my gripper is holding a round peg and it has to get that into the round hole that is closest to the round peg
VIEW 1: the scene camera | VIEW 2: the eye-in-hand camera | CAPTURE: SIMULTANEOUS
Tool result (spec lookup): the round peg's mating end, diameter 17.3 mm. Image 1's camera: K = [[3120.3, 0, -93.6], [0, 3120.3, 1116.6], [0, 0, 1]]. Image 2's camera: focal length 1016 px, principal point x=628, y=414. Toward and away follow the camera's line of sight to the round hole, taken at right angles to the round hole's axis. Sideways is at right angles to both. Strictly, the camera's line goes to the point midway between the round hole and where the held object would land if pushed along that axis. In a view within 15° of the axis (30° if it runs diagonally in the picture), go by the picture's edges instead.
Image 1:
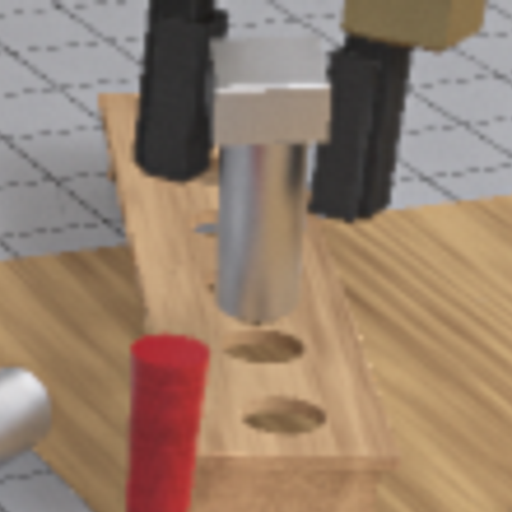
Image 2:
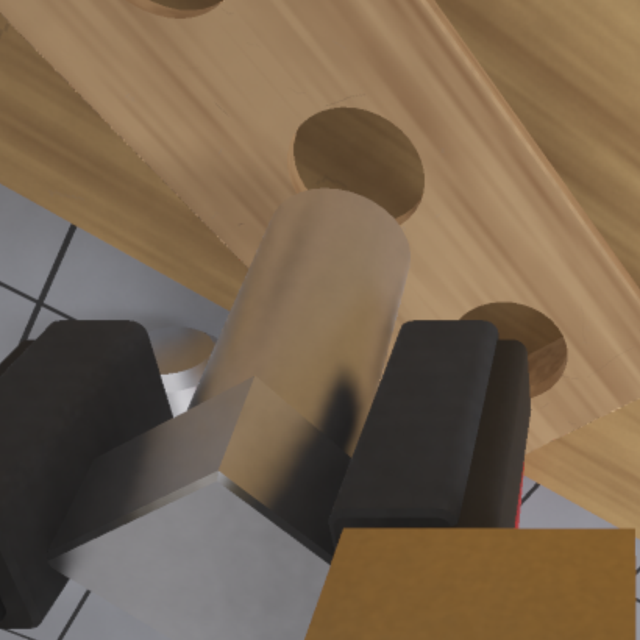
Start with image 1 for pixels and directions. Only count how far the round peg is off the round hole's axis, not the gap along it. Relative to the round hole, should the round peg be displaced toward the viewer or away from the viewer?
Away from the viewer
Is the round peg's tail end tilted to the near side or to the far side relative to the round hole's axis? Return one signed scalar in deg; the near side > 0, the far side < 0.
+6
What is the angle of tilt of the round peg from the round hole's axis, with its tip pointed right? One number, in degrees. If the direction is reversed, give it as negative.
+3
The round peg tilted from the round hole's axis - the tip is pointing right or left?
Right
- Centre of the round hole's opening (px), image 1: x=262, y=346
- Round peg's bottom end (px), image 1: x=256, y=308
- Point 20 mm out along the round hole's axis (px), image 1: x=271, y=253
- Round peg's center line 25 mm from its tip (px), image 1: x=261, y=194
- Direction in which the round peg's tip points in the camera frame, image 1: [0.04, 0.73, 0.68]
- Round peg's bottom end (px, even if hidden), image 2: x=343, y=239
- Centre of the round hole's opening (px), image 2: x=356, y=173
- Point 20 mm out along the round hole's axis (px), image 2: x=319, y=248
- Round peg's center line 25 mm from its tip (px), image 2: x=296, y=375
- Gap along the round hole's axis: 9.7 mm
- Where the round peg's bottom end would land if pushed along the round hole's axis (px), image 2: x=359, y=203
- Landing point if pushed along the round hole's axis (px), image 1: x=252, y=353
